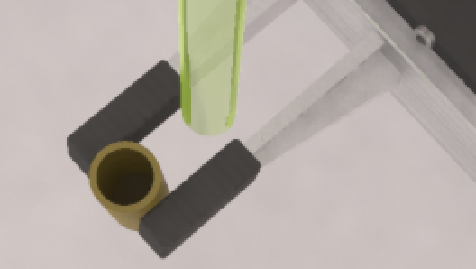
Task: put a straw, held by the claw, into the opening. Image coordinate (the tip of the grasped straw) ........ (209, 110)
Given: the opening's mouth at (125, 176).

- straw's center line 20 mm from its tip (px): (210, 61)
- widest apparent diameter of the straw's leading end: 55 px
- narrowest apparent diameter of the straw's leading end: 50 px
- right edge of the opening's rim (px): (154, 176)
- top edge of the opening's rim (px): (125, 148)
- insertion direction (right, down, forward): [0.01, 0.12, 0.99]
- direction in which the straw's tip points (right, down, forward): [-0.02, 0.31, 0.95]
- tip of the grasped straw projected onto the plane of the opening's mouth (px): (210, 120)
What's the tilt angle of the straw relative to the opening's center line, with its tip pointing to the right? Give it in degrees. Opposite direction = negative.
-1.9
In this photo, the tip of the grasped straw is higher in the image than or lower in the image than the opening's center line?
higher
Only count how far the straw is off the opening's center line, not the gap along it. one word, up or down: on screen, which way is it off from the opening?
up
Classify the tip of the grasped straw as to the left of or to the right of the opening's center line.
right
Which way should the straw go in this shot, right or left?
It should go left.
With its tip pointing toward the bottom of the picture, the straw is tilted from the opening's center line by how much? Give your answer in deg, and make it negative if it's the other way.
11.3
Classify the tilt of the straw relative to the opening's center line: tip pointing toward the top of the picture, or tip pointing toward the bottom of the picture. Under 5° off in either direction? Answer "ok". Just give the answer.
down
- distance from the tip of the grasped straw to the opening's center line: 19 mm
